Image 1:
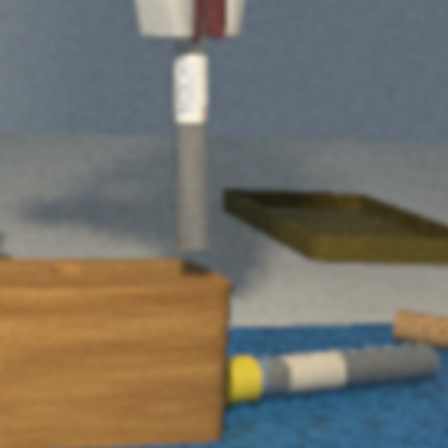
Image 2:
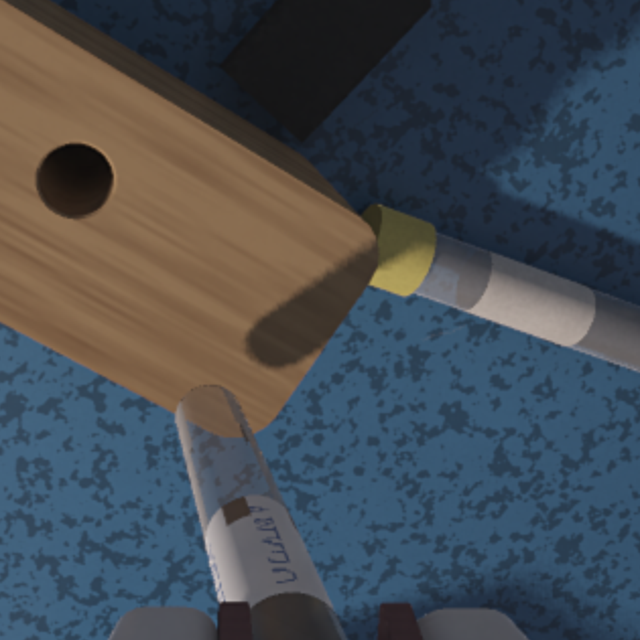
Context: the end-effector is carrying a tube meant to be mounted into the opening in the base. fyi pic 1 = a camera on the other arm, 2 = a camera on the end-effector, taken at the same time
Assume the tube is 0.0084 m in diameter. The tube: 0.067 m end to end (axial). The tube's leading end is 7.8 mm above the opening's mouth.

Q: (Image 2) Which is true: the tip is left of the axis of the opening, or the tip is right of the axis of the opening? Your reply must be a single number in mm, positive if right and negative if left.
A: 14.4
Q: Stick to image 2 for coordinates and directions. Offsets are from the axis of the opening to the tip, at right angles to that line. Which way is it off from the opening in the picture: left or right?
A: Right
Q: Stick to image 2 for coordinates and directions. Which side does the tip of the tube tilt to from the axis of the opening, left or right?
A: left
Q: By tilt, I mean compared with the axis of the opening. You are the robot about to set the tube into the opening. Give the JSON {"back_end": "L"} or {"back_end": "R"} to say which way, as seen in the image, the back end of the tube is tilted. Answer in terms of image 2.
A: {"back_end": "R"}
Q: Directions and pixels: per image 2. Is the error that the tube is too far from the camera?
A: Yes
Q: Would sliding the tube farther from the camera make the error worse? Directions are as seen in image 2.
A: Yes
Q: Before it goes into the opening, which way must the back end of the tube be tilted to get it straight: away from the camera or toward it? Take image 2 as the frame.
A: The back end must be tilted 7° away from the camera.
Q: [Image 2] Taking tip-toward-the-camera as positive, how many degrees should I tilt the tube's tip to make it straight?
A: 7 degrees
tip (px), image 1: (194, 251)
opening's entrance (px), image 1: (68, 269)
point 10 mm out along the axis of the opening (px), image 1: (70, 231)
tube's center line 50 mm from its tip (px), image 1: (190, 58)
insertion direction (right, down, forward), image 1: [-0.06, 1.00, 0.05]
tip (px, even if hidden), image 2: (207, 413)
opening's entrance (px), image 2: (76, 180)
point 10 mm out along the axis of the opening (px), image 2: (72, 200)
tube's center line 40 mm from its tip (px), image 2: (263, 573)
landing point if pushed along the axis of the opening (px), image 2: (202, 386)
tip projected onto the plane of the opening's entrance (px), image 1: (192, 281)
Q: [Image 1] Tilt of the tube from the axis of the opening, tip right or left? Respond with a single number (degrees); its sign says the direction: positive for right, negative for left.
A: 5
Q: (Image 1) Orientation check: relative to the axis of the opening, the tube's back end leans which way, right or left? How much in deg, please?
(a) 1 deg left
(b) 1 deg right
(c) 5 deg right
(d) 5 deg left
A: d
